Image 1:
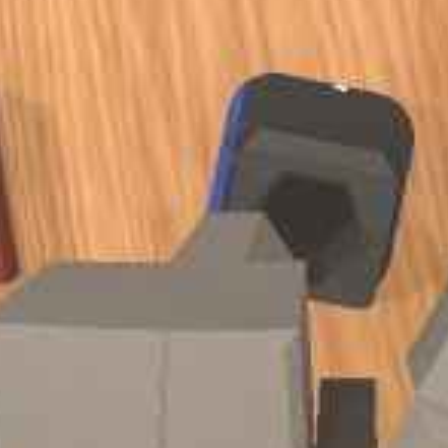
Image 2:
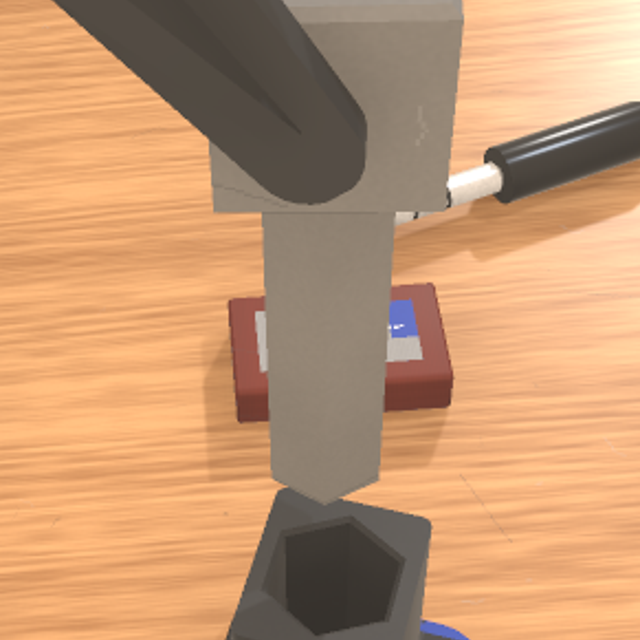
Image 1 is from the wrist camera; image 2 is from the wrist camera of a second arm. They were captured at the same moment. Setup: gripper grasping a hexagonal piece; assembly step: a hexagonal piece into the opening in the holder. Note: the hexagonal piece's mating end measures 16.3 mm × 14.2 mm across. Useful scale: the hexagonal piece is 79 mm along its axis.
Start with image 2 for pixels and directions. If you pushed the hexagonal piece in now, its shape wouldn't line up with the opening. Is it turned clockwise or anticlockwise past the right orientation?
It's turned anticlockwise past it.

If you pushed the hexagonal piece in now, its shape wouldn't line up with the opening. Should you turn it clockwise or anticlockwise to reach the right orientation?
Turn it clockwise.

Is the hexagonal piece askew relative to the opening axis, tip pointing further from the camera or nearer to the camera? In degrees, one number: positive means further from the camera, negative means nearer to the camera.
0

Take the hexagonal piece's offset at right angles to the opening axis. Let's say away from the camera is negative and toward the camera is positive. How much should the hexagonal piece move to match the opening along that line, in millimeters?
+10 mm

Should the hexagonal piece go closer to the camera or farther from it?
Closer

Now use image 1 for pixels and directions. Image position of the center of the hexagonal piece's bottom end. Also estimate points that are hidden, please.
(236, 257)

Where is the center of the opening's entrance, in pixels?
(306, 230)

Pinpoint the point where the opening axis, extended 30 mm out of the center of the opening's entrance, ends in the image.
(302, 272)

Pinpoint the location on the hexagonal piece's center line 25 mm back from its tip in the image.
(219, 300)

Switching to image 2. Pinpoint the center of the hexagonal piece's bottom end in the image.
(325, 458)

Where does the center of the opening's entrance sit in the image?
(333, 574)

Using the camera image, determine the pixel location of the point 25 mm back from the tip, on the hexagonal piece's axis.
(326, 333)

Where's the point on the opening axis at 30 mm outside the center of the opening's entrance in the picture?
(336, 440)

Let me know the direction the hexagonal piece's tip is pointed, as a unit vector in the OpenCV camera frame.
[0.08, 0.63, 0.77]

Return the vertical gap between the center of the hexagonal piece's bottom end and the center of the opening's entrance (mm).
13

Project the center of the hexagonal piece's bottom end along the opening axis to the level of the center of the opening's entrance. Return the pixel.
(324, 515)

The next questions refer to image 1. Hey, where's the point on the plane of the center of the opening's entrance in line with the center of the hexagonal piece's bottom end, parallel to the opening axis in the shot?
(244, 240)

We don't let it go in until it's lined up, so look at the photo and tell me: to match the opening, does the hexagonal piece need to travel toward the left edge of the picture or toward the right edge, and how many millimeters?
Toward the right edge, 10 mm

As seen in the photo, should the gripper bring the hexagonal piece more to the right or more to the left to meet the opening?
It should bring it more to the right.
